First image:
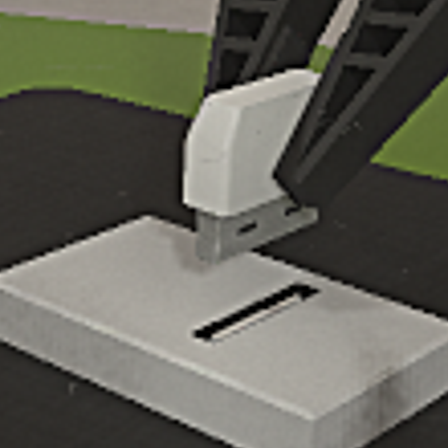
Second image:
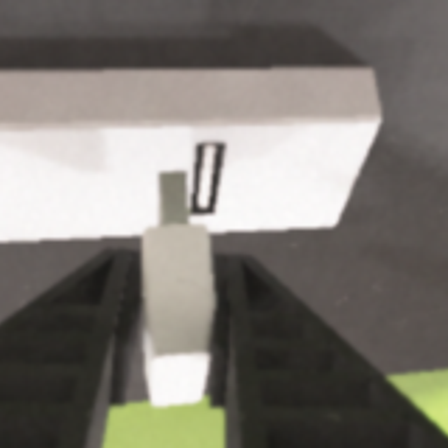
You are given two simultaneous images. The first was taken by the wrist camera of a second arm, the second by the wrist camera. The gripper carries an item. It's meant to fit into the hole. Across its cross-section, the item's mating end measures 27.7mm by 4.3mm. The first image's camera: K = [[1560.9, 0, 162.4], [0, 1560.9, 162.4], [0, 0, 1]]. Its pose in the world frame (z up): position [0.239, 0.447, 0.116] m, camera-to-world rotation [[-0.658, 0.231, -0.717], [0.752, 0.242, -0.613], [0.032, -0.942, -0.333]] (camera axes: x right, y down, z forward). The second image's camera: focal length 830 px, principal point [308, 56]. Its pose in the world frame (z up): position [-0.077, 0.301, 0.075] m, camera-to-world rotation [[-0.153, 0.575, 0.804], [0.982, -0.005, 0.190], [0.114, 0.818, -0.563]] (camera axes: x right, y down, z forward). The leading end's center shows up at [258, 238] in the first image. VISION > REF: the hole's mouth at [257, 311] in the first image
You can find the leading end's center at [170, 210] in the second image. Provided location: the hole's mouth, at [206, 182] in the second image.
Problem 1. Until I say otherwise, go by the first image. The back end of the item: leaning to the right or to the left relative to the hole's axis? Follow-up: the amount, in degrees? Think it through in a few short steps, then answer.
Leading end at [258, 238]
20 mm back along its center line: [267, 124]
If it were straight, that would be at [264, 123]
The difference has a component of 2.7 px to the right
At about 6.22 px/mm, that's 2.7 / 6.22 = 0.4 mm
Its back end leans asin(0.4 / 20) = 1° that way, so its leading end points to the left
Answer: 1° right
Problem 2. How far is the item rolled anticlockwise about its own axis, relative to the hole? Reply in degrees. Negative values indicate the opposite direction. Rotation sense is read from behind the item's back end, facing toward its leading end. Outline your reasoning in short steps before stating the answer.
Across its leading end, its midline runs from [248, 235] to [268, 242]
Matched to the hole, that would run from [248, 235] to [268, 242]
So it's rolled about 0°
Answer: 0
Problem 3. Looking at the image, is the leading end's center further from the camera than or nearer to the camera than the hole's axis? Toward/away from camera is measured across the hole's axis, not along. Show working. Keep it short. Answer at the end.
The first image: leading end at [258, 238], hole at [257, 311]
The second image: leading end at [170, 210], hole at [206, 182]
Let g be the gap along the axis, d the offset away from the first image's camera, and s the offset to the right in the first image
s ≈ -0.6 mm
In the first image it looks 12.0 mm out along the axis: 0.91 g + 0.42 d = 12.0
In the second image it looks 4.0 mm out along the axis: 0.9 g - 0.38 d - 0.24 s = 4.0
Solving: g = 8.5 mm, d = 10.1 mm
Answer: Further
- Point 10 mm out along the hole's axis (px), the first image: [261, 254]
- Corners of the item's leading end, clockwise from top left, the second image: [157, 170], [187, 168], [181, 243], [156, 245]
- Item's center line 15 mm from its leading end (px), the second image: [175, 303]
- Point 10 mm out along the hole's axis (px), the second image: [209, 236]
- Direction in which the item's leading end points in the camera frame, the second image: [-0.14, -0.82, 0.56]
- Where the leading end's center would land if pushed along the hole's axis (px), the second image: [169, 162]
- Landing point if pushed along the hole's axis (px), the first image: [255, 286]
